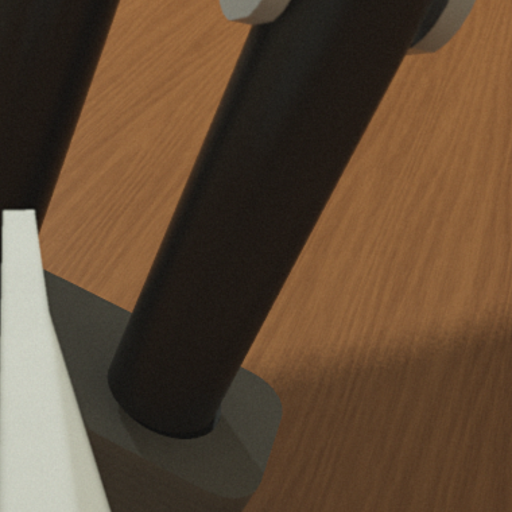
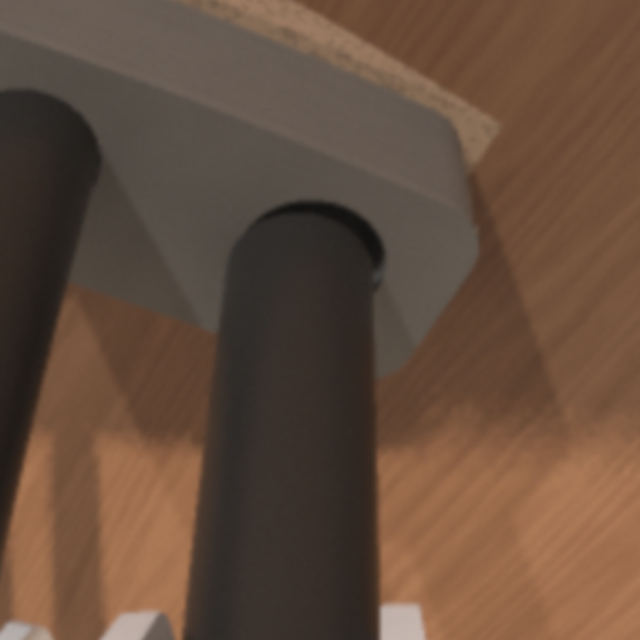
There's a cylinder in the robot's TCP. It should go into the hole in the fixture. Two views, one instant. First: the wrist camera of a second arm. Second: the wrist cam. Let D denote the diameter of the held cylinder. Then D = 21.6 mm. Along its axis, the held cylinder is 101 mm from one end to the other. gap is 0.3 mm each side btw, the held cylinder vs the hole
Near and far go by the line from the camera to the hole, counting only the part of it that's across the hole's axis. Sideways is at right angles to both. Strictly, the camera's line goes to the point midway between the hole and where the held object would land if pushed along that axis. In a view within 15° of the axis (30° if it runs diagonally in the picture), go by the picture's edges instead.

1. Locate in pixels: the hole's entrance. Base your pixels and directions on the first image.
(166, 393)
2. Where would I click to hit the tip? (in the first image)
(162, 389)
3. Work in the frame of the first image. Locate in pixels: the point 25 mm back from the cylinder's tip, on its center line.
(208, 290)
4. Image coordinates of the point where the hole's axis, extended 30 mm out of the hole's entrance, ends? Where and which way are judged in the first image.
(226, 278)
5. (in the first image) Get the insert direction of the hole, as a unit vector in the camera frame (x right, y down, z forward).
[-0.24, 0.75, 0.62]
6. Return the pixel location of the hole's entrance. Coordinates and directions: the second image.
(311, 262)
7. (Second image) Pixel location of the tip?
(299, 275)
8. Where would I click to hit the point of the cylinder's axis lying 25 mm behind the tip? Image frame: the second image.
(293, 380)
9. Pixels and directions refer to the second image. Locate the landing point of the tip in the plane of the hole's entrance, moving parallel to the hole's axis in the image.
(299, 267)
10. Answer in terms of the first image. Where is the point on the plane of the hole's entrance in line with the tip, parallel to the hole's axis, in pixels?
(158, 395)
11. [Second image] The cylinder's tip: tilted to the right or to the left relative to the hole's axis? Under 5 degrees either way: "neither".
neither
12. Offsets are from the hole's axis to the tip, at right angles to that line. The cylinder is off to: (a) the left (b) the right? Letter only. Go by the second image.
a
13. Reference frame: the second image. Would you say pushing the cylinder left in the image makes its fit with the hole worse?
Yes
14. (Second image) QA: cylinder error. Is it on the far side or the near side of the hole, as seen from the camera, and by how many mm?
Far side, 1 mm
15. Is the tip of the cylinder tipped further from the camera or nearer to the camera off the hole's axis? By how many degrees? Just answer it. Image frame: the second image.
1 degree further
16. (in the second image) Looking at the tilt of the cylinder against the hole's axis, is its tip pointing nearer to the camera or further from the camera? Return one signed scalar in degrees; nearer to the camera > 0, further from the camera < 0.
-1
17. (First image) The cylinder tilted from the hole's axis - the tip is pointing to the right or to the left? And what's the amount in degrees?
1 degree right
